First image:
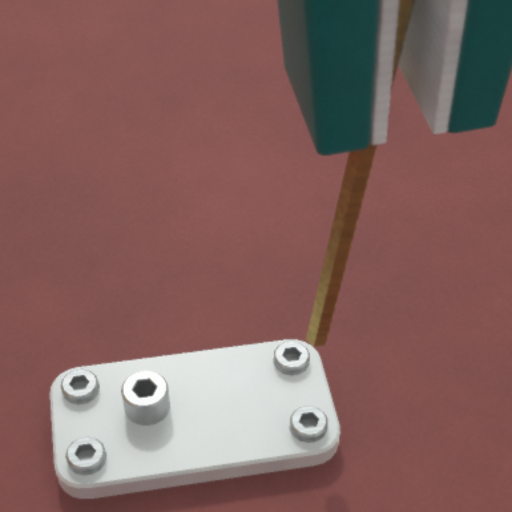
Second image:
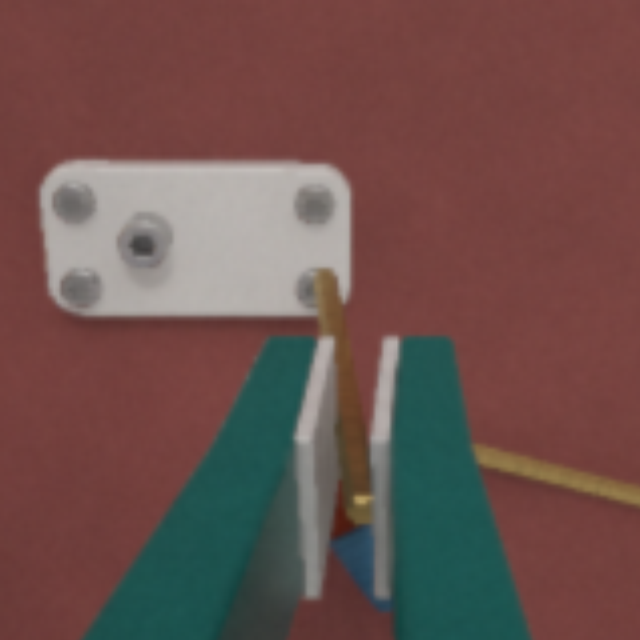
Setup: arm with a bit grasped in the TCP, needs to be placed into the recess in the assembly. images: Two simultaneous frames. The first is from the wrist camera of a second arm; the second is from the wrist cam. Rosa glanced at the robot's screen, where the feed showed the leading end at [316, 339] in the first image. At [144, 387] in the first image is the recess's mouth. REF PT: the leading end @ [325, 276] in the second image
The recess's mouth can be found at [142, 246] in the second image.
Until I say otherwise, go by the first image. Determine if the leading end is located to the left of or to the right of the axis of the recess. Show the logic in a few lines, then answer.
Leading end at [316, 339], recess at [144, 387]
Gap along the axis ≈ 8.8 mm
Pushed straight in, it lands at [313, 372]
Its miss has a component of 168.7 px to the right
Scale that way ≈ 5.85 px/mm
Offset = 168.7 / 5.85 = 28.8 mm
So: right
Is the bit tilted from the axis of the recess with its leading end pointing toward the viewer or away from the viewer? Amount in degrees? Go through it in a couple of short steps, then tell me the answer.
Leading end at [316, 339]
30 mm back along its center line: [351, 197]
If it were straight, that would be at [331, 200]
The difference has a component of 2.7 px away from the viewer
At about 4.97 px/mm, that's 2.7 / 4.97 = 0.5 mm
Its back end leans asin(0.5 / 30) = 1° that way, so its leading end points toward the viewer
So: 1° toward
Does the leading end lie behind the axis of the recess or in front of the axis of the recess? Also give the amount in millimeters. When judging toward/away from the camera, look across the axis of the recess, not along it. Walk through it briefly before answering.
The first image: leading end at [316, 339], recess at [144, 387]
The second image: leading end at [325, 276], recess at [142, 246]
Let g be the gap along the axis, d the offset away from the first image's camera, and s the offset to the right in the first image
s ≈ 28.8 mm
In the first image it looks 4.0 mm out along the axis: 0.6 g + 0.79 d - 0.12 s = 4.0
In the second image it looks -7.7 mm out along the axis: 0.38 g - 0.87 d - 0.3 s = -7.7
Solving: g = 8.8 mm, d = 2.8 mm
So: 2.8 mm behind
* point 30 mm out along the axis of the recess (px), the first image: [126, 262]
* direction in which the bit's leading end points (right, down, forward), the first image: [-0.11, 0.60, 0.79]
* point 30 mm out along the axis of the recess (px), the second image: [104, 322]
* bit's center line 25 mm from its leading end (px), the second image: [336, 343]
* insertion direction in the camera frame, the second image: [-0.06, -0.37, 0.93]
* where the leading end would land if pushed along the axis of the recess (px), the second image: [327, 256]
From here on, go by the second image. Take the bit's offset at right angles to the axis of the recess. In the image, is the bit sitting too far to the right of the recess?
Yes
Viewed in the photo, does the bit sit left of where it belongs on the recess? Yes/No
No
